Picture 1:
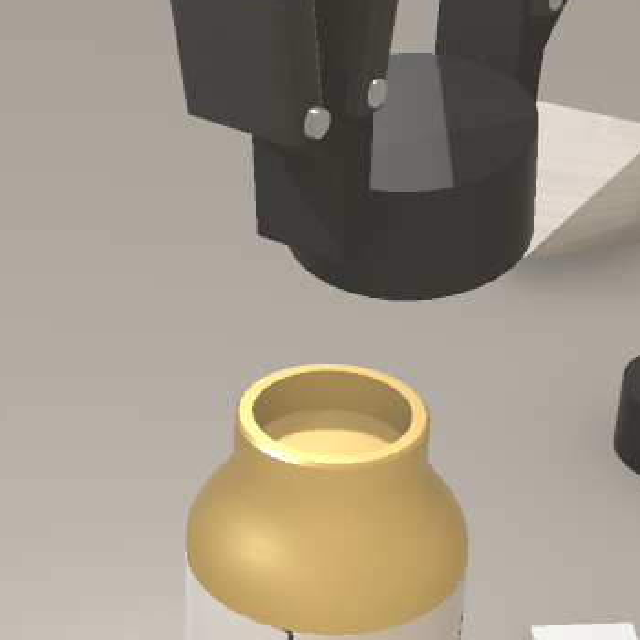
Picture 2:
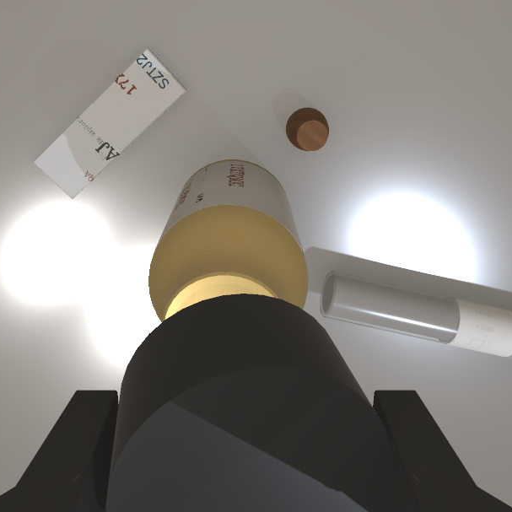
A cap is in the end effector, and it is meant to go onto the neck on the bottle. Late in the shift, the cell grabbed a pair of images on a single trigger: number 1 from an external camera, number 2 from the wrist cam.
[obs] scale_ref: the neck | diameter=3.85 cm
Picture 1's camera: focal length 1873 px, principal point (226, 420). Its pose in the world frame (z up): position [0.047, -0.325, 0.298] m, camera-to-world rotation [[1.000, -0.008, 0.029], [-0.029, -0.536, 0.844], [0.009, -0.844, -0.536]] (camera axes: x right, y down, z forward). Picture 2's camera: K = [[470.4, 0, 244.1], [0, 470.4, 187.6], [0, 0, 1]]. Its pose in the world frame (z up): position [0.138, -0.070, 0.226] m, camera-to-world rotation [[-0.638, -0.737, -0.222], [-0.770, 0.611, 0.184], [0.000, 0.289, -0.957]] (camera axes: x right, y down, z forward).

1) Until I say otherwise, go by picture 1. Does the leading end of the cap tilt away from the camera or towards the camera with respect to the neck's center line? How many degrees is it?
away, 8.9 deg
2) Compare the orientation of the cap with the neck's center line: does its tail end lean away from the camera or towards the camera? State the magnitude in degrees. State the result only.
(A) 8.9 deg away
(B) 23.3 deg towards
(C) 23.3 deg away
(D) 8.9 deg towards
D
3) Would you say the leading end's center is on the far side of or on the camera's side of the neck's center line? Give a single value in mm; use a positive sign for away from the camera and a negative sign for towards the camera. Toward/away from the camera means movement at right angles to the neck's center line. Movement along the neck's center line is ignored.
-12.5
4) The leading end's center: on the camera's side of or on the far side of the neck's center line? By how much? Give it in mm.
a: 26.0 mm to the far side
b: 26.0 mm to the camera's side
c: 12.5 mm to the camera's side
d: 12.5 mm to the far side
c
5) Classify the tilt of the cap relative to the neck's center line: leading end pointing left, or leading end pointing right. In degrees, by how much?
right, 3.6 deg
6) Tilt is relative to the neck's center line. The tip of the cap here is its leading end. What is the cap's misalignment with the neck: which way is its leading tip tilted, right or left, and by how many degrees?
Right, 3.6 degrees
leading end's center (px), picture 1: (408, 226)
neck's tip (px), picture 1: (332, 411)
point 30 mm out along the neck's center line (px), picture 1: (338, 276)
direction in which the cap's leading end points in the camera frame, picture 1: [0.07, 0.75, 0.65]
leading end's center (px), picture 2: (234, 394)
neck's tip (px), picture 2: (225, 330)
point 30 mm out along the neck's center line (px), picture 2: (220, 402)
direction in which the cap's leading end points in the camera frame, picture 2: [-0.16, -0.25, 0.95]
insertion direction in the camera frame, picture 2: [0.00, -0.29, 0.96]
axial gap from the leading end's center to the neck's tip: 47.3 mm
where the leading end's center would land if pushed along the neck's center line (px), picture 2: (238, 279)
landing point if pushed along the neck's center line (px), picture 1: (393, 449)
